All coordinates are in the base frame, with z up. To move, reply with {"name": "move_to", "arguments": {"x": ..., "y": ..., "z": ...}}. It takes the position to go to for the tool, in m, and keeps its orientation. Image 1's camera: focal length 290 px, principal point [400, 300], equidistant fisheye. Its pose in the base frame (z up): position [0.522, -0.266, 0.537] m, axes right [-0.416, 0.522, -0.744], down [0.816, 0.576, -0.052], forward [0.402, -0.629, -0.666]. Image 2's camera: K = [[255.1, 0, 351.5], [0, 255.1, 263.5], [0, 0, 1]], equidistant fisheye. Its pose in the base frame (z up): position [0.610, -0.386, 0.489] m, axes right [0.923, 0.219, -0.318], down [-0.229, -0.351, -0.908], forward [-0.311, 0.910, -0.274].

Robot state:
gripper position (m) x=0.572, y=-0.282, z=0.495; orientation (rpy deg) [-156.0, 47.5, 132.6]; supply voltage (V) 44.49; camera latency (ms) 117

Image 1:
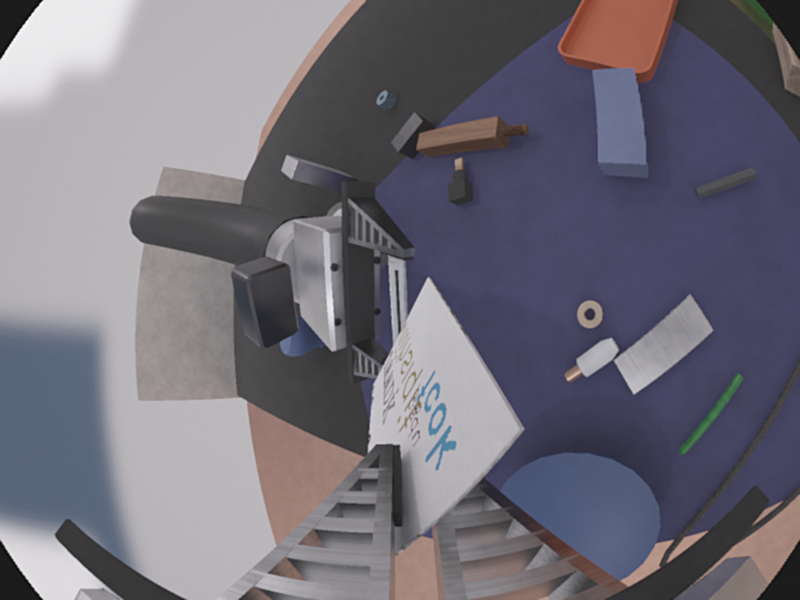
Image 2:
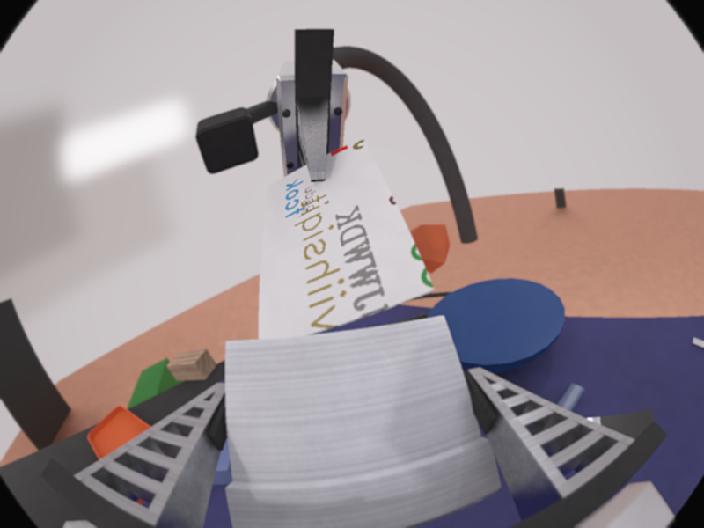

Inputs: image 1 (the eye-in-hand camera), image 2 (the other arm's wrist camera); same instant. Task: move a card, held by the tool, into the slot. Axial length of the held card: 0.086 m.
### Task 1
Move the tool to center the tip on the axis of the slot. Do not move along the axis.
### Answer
{"name": "move_to", "arguments": {"x": 0.572, "y": -0.282, "z": 0.495}}

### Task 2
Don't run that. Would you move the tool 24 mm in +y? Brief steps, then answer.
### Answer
Now at x=0.572, y=-0.282, z=0.495
Move by x=0.000, y=0.024, z=0.000
x: 0.572 + 0.000 = 0.572
y: -0.282 + 0.024 = -0.258
z: 0.495 + 0.000 = 0.495
So: {"name": "move_to", "arguments": {"x": 0.572, "y": -0.258, "z": 0.495}}

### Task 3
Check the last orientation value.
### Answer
[-156.0, 47.5, 132.6]
